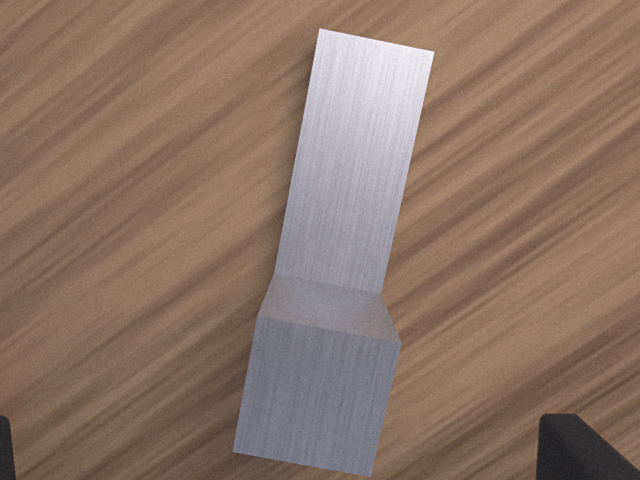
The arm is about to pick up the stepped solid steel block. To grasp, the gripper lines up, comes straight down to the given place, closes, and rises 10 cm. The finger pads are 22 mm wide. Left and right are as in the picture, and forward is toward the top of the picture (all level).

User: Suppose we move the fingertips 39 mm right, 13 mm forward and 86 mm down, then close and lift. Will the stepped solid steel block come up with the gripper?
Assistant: Yes

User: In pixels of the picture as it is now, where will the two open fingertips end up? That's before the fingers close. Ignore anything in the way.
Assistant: (254, 294) and (552, 292)
